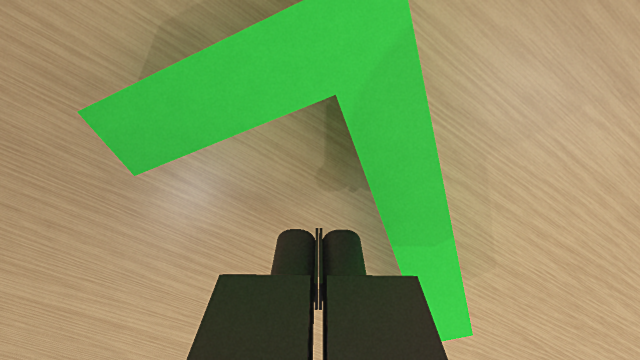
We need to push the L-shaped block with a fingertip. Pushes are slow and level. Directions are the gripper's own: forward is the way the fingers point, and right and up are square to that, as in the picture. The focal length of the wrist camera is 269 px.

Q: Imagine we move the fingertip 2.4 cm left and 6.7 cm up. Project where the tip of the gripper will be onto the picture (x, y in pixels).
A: (212, 20)

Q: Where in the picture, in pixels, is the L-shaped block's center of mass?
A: (361, 178)

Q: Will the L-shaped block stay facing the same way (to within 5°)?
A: No
